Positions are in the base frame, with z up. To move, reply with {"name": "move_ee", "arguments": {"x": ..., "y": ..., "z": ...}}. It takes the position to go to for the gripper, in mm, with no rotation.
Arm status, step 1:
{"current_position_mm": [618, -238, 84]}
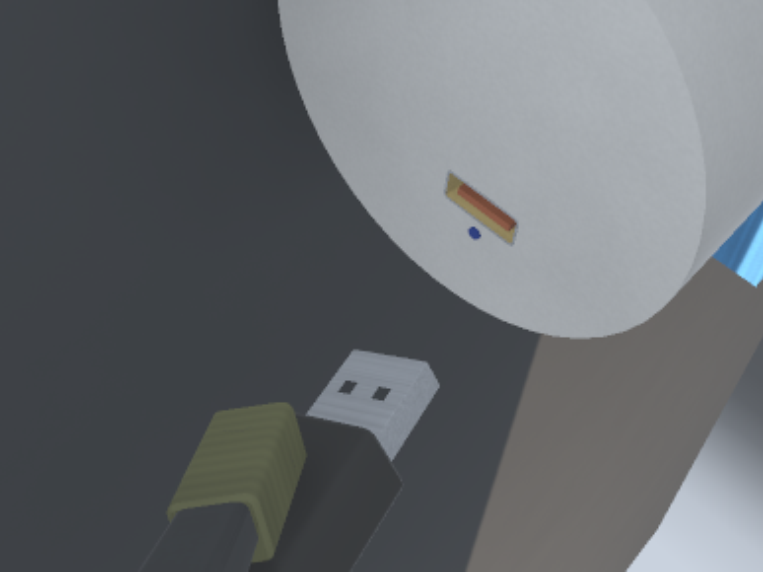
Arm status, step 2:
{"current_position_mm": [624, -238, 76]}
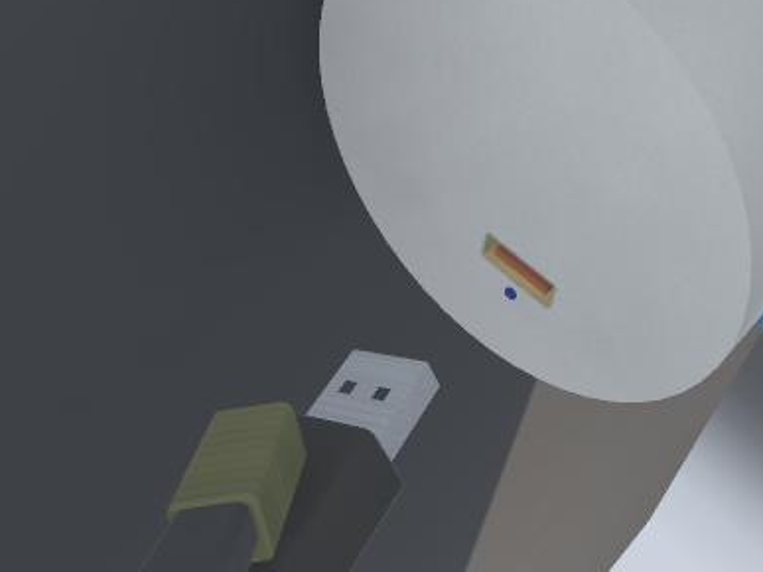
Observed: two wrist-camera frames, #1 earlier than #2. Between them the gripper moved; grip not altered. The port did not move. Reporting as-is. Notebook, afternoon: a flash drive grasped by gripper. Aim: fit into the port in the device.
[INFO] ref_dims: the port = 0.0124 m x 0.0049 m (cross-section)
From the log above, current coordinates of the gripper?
[624, -238, 76]

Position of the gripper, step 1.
[618, -238, 84]
